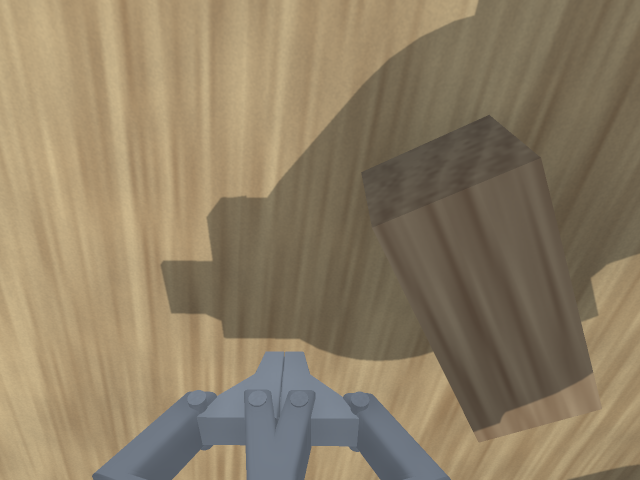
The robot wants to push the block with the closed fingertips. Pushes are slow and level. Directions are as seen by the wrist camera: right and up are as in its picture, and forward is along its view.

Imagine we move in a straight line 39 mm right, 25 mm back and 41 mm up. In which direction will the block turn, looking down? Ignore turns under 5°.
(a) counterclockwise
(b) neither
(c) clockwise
c

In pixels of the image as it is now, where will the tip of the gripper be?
(441, 223)
